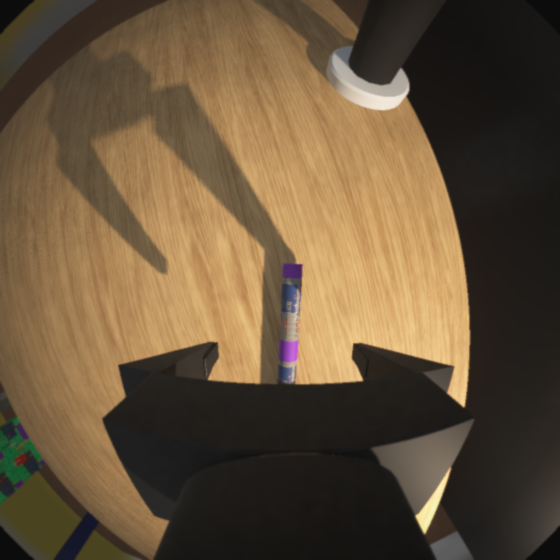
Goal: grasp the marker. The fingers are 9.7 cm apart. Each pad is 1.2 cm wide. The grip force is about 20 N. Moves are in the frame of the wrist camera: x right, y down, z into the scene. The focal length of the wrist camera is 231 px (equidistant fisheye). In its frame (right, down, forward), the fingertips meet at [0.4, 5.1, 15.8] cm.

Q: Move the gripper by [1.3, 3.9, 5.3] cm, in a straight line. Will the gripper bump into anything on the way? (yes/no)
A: yes
